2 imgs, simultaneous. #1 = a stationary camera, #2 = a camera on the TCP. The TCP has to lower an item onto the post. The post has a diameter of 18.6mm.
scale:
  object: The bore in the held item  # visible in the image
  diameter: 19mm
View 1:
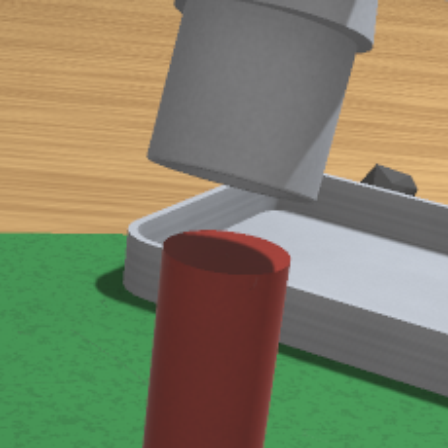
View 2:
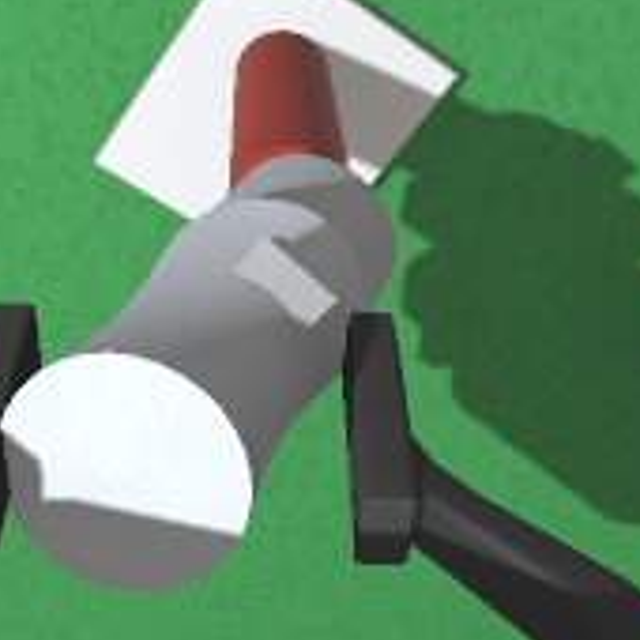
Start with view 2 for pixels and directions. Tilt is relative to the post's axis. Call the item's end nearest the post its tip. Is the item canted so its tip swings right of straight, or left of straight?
Right
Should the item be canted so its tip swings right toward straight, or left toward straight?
Left
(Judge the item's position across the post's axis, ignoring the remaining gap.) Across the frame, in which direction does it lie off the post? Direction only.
right
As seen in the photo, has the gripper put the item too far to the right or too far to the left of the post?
It has put it too far to the right.
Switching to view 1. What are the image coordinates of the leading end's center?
(230, 181)
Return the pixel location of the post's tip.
(226, 251)
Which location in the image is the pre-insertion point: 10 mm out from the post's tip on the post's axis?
(235, 184)
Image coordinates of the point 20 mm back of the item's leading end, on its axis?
(268, 38)
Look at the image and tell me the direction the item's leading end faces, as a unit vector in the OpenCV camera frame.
[-0.25, 0.96, 0.13]
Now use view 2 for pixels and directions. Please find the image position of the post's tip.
(291, 205)
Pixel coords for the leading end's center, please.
(311, 237)
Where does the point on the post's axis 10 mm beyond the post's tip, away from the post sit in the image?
(293, 235)
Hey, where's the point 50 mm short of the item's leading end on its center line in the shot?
(148, 441)
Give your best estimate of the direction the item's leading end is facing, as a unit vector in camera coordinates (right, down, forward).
[0.44, -0.52, 0.73]
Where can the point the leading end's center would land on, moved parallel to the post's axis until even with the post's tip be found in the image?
(308, 203)
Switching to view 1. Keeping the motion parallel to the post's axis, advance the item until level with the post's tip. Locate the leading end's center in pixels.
(221, 256)
